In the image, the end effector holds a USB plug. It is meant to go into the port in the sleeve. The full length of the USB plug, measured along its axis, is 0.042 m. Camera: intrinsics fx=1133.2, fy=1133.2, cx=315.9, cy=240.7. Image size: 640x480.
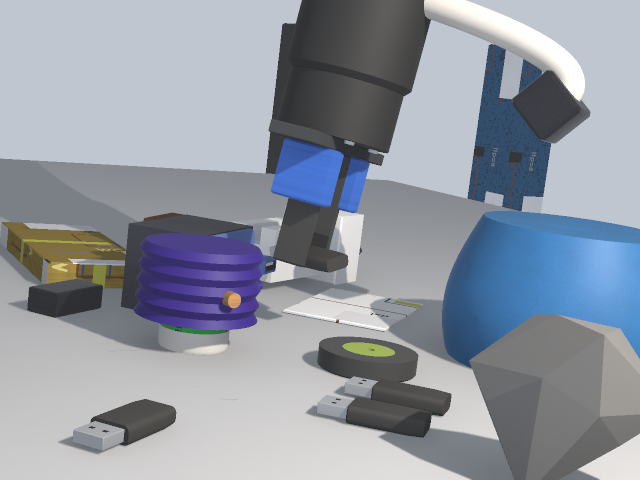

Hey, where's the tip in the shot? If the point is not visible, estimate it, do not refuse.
(277, 248)

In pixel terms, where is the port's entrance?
(270, 266)

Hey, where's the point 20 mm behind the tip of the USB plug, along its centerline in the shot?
(305, 255)

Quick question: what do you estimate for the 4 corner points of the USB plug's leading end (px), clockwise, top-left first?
(269, 246), (286, 242), (286, 250), (269, 255)

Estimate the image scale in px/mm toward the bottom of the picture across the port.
1.9

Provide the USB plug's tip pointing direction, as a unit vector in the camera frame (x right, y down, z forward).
[-0.72, -0.17, 0.67]

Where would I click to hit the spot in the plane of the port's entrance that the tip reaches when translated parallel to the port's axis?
(269, 247)

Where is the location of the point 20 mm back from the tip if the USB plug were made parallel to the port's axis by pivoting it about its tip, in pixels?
(313, 255)

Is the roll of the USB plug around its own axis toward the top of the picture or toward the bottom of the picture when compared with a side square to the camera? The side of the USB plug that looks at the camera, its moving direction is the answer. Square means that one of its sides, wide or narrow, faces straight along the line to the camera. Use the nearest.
down

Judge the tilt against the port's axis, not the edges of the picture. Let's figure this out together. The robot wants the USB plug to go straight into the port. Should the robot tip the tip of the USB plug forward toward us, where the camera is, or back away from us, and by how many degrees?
Forward toward us, 22 degrees.

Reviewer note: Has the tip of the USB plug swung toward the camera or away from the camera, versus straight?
The tip has swung 22° away from the camera.

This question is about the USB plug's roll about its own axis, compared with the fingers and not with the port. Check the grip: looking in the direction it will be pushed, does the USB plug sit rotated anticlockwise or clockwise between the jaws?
It sits rotated anticlockwise between the jaws.

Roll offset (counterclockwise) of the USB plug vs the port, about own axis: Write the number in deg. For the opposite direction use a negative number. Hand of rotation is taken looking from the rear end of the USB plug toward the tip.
10

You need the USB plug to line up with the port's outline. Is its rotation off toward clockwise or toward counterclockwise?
It's off toward counterclockwise.

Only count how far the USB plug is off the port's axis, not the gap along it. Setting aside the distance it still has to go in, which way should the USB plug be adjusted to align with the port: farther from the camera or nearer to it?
Farther
